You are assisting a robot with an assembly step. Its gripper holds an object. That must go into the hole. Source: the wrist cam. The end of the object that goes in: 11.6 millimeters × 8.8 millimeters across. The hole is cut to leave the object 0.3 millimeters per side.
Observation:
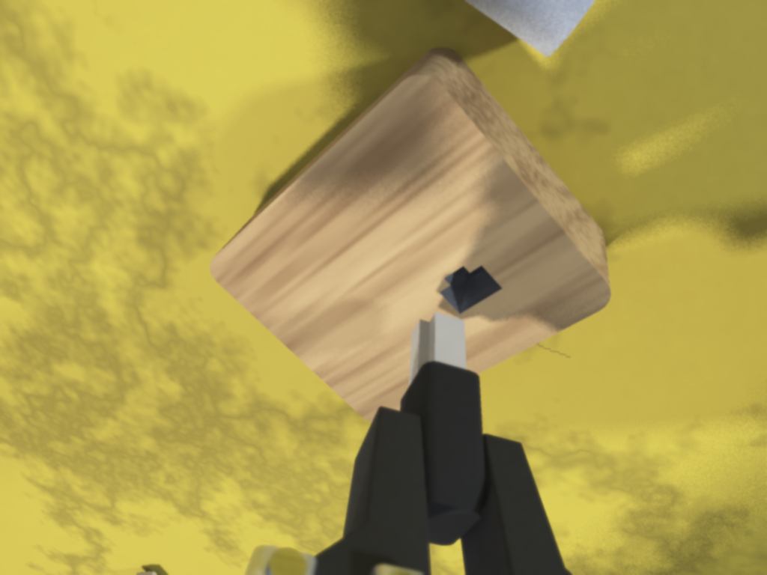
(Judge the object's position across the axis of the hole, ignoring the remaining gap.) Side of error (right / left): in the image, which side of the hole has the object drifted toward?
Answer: Left
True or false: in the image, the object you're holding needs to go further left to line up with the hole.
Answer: False
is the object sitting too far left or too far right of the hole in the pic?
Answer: too far left
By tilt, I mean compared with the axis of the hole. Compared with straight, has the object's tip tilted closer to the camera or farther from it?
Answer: Closer to the camera.
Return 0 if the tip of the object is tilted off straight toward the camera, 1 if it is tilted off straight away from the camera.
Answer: 0
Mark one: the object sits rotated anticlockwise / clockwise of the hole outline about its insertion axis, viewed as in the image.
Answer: anticlockwise
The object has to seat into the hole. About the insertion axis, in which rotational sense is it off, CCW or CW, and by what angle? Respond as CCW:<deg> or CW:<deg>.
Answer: CCW:26
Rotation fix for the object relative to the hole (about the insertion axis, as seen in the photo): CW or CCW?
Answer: CW
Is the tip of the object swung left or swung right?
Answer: It's swung left.
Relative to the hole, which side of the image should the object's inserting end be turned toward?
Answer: Right
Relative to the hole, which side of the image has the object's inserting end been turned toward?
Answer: Left
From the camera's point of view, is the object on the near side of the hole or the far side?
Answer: The far side.
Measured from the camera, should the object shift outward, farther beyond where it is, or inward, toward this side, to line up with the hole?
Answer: Inward
